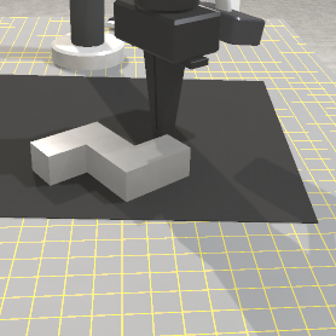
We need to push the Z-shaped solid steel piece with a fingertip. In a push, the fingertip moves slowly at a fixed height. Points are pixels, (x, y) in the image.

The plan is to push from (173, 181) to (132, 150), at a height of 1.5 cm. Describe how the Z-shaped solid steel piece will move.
It slides, and turns counterclockwise by about 20° (seen from above).
